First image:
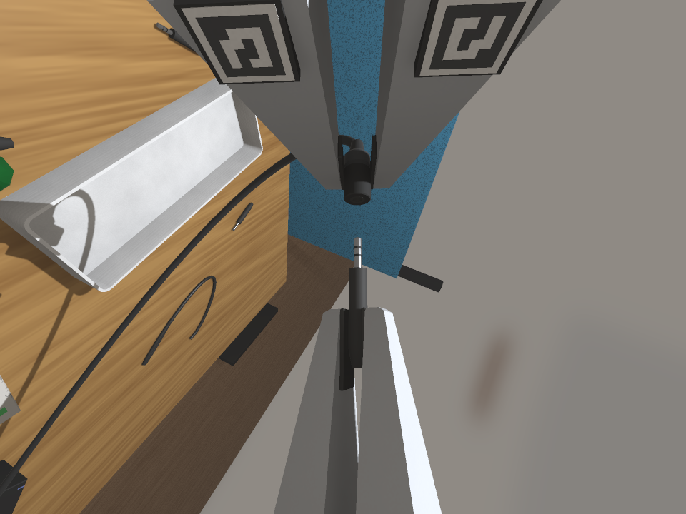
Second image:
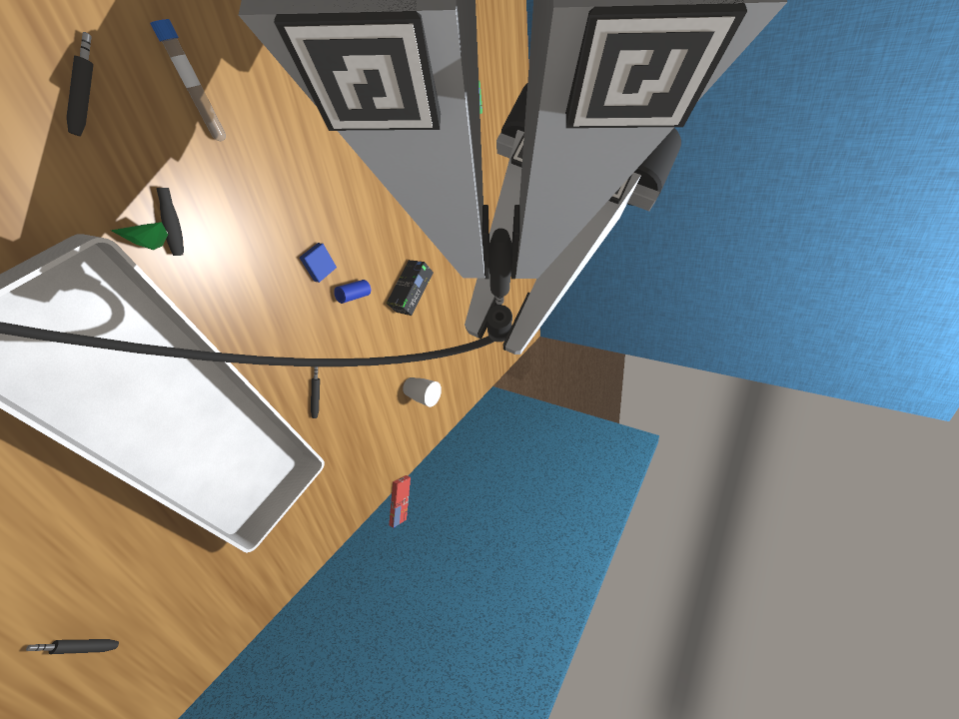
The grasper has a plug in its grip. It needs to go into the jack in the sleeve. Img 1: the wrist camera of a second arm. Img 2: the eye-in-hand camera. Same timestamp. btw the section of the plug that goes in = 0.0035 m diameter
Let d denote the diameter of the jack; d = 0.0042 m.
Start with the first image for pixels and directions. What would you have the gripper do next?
It's lined up and straight, so push it straight in.

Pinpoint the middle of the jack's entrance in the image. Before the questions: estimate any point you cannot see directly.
(357, 199)

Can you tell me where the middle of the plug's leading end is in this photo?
(357, 238)

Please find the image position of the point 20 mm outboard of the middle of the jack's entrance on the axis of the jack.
(357, 241)

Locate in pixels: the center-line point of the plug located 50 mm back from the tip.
(358, 359)

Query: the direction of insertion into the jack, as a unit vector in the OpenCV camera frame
[0.01, -0.96, 0.27]

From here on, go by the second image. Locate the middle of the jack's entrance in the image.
(499, 316)

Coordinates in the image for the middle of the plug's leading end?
(499, 301)

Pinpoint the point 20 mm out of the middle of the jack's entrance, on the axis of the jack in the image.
(499, 300)

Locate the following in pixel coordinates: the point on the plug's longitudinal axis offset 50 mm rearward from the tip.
(500, 240)

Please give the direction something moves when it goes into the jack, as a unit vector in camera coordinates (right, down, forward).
[0.04, 0.24, 0.97]

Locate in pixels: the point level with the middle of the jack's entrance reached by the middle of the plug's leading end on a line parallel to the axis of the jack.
(499, 316)

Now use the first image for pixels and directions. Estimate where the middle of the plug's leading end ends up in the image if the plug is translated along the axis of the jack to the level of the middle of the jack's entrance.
(357, 199)
